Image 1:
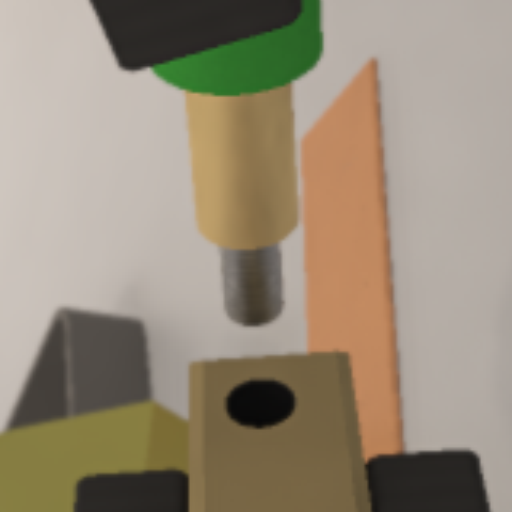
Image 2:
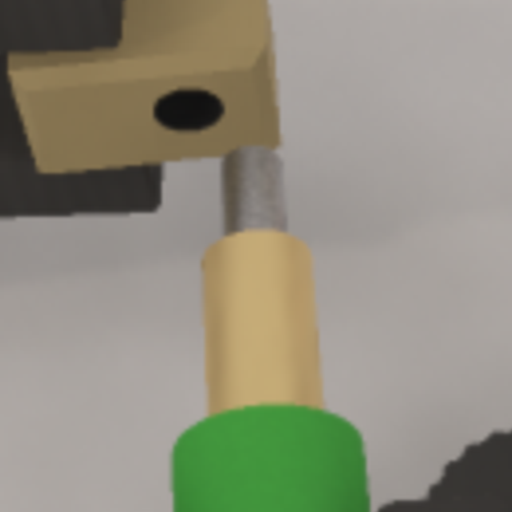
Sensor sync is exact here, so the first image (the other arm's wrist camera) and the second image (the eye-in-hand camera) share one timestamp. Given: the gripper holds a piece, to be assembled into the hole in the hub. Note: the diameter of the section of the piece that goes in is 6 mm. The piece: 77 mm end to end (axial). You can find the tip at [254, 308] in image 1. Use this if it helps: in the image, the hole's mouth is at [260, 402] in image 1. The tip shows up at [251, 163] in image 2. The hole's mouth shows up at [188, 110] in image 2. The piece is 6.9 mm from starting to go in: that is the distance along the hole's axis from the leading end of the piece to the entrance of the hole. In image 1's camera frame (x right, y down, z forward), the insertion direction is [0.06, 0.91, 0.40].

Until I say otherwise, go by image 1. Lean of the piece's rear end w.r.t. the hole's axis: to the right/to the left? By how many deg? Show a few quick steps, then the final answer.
Tip at [254, 308]
20 mm back along its center line: [241, 137]
If it were straight, that would be at [241, 137]
The difference has a component of 0.0 px to the right
At about 10.56 px/mm, that's 0.0 / 10.56 = 0.0 mm
Its rear end leans asin(0.0 / 20) = 0° that way
Answer: 0 degrees

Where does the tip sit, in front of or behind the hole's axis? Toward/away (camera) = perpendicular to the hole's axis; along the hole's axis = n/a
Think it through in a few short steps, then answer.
Image 1: tip at [254, 308], hole at [260, 402]
Image 2: tip at [251, 163], hole at [188, 110]
Let g be the gap along the axis, d the offset away from image 1's camera, and s the offset to the right in image 1
s ≈ 0.1 mm
In image 1 it looks 9.0 mm out along the axis: 0.75 g + 0.66 d = 9.0
In image 2 it looks 5.8 mm across the axis (right is positive): 0.99 d + 0.12 s = 5.8
Solving: g = 6.9 mm, d = 5.8 mm
Answer: Behind
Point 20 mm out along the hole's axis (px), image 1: [248, 234]
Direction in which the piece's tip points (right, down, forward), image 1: [0.06, 0.91, 0.40]
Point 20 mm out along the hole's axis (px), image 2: [194, 289]
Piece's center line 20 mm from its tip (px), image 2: [262, 352]
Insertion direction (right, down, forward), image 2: [-0.05, -0.71, 0.71]
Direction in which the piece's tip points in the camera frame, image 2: [-0.05, -0.71, 0.71]
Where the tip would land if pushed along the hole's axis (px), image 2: [247, 104]
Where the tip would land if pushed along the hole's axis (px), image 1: [258, 363]

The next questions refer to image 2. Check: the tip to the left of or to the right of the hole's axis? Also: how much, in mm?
5.8 mm right

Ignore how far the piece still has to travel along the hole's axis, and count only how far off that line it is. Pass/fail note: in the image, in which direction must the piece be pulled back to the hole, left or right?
Left
